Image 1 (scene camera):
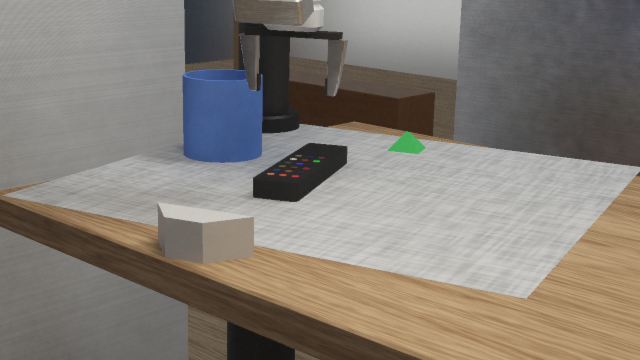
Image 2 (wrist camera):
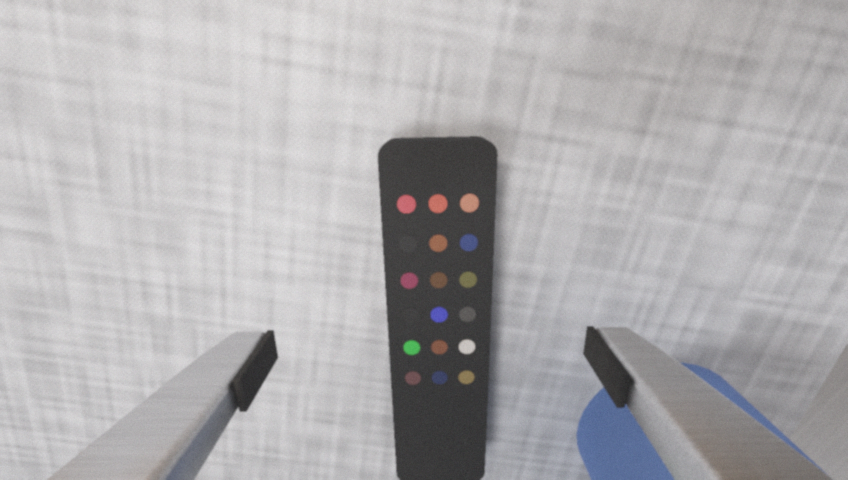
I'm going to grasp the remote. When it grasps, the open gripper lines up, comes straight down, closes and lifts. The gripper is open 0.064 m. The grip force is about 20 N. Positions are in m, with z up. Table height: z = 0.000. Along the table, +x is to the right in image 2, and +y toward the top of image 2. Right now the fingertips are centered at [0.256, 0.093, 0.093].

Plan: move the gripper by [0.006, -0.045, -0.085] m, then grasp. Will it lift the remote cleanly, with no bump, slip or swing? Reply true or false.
true
